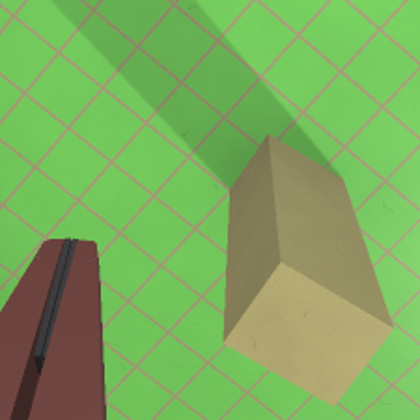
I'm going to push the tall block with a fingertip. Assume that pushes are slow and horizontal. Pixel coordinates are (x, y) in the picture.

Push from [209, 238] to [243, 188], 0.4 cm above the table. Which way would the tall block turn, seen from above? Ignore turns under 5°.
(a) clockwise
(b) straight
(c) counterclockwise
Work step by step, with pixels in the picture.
In the picture, it goes mostly up.
The center of mass is at [294, 245]. Projected to the push's height, it's at [286, 188].
The push's line passes left of the center of mass.
Pushing up, left of the center of mass, turns it clockwise.
Answer: a
